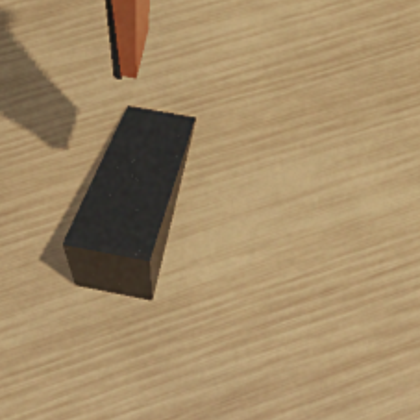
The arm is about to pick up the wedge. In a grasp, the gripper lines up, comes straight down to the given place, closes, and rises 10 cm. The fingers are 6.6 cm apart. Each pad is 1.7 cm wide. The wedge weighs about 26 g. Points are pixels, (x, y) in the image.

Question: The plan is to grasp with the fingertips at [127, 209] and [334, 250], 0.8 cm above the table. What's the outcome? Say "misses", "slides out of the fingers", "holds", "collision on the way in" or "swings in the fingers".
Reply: collision on the way in
